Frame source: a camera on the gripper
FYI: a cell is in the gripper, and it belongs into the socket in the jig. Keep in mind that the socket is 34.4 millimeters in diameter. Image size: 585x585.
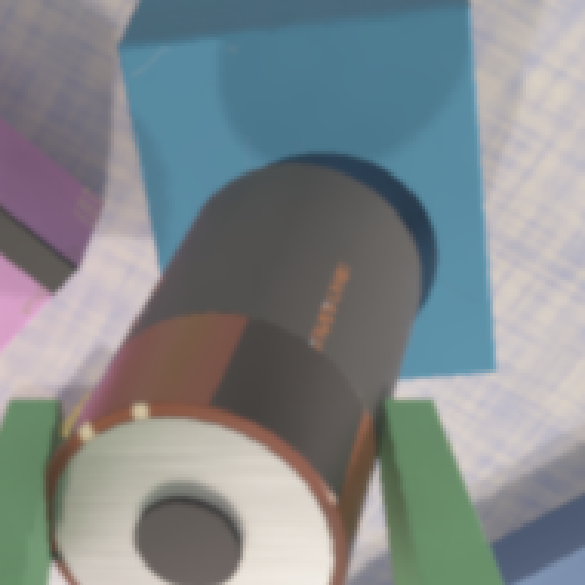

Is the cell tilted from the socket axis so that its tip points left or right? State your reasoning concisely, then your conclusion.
Tip at [301, 273]
50 mm back along its center line: [215, 479]
If it were straight, that would be at [282, 482]
The difference has a component of 67.3 px left
At about 9.18 px/mm, that's 67.3 / 9.18 = 7.3 mm
Its rear end leans asin(7.3 / 50) = 8° that way, so its tip points right
Answer: right

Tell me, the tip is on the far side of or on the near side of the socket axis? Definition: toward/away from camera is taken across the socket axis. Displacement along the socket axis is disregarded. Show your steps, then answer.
Tip at [301, 273], socket at [322, 258]
Gap along the axis ≈ 17.5 mm
Pushed straight in, it lands at [306, 219]
Its miss has a component of 37.8 px to the near side
Scale that way ≈ 6.07 px/mm
Offset = 37.8 / 6.07 = 6.2 mm
Answer: near side

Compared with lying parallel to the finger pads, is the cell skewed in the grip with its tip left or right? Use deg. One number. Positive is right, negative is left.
14

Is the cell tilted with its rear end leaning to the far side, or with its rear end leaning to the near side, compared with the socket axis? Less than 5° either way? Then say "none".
none
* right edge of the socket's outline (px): [437, 267]
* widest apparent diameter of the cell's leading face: 239 px
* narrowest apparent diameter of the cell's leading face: 208 px
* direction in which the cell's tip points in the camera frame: [0.23, -0.48, 0.85]
